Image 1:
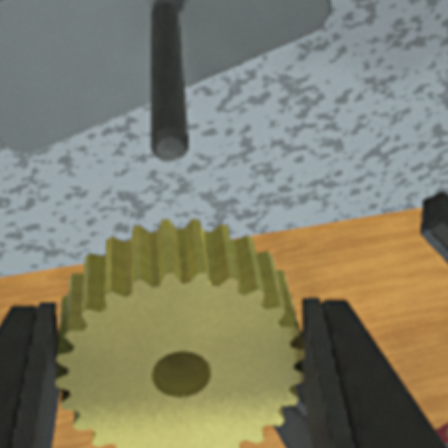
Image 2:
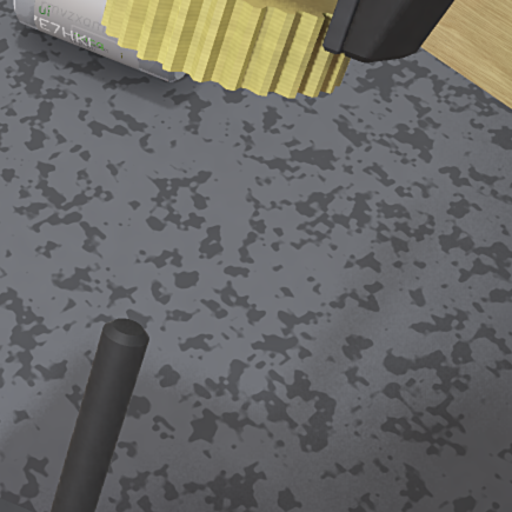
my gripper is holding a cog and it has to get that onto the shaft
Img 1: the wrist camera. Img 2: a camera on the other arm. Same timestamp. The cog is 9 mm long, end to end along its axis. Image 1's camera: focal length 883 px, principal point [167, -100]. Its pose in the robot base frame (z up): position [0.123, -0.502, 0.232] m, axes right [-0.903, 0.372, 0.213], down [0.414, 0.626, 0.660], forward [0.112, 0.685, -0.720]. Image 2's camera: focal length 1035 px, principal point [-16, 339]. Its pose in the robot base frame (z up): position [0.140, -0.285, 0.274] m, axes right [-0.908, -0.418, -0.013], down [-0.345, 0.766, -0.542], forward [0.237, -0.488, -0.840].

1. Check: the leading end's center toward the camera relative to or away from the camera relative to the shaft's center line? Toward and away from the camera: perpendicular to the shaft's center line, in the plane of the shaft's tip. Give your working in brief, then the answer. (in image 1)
Image 1: leading end at [176, 314], shaft at [170, 148]
Image 2: leading end at [220, 47], shaft at [128, 326]
Let g be the gap along the axis, d the offset away from image 1's camera, and s the offset to the right in image 1
s ≈ 0.1 mm
In image 1 it looks 20.9 mm out along the axis: 0.55 g + 0.84 d = 20.9
In image 2 it looks 36.7 mm out along the axis: 0.88 g - 0.41 d - 0.25 s = 36.7
Solving: g = 40.9 mm, d = -1.9 mm
Final answer: Toward
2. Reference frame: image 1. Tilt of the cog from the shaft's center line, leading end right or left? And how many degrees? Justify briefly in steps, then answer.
Leading end at [176, 314]
10 mm back along its center line: [181, 378]
If it were straight, that would be at [179, 376]
The difference has a component of 2.7 px right
At about 8.3 px/mm, that's 2.7 / 8.3 = 0.3 mm
Its rear end leans asin(0.3 / 10) = 2° that way, so its leading end points left
Final answer: Left, 2°
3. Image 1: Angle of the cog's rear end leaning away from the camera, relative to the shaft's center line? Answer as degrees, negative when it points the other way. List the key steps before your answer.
Leading end at [176, 314]
10 mm back along its center line: [181, 378]
If it were straight, that would be at [179, 376]
The difference has a component of 2.0 px away from the camera
At about 6.61 px/mm, that's 2.0 / 6.61 = 0.3 mm
Its rear end leans asin(0.3 / 10) = 2° that way, so its leading end points toward the camera
Final answer: 2
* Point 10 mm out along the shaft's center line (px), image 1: [171, 183]
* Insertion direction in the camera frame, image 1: [-0.02, -0.30, 0.95]
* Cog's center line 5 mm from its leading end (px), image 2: [233, 8]
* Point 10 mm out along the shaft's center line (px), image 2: [146, 266]
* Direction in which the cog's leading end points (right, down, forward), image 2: [-0.18, 0.81, 0.56]
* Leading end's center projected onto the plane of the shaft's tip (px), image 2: [136, 323]
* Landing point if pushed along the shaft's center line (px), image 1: [170, 139]
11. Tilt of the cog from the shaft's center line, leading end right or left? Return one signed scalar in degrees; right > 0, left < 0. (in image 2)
-1
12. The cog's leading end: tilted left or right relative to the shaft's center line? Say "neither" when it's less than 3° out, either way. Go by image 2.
neither
